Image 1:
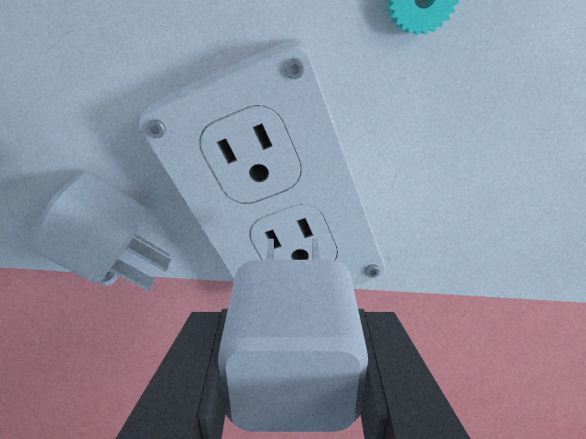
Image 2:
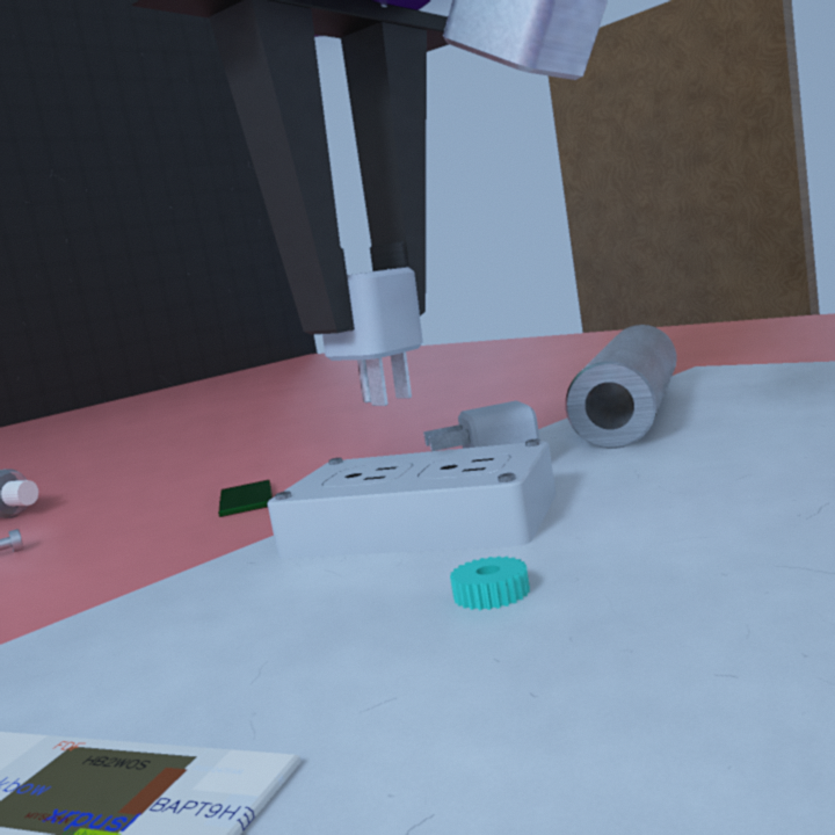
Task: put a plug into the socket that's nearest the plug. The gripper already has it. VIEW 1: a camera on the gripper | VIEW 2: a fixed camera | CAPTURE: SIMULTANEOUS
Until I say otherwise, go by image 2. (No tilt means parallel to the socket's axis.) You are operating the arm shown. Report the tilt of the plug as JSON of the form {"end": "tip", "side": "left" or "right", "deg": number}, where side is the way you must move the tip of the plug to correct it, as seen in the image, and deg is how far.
{"end": "tip", "side": "right", "deg": 2}

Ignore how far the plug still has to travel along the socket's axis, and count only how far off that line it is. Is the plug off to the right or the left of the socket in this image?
The right

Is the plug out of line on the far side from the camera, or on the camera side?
On the camera side, 8 mm.

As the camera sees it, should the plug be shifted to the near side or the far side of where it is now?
the far side

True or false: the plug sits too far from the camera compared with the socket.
False
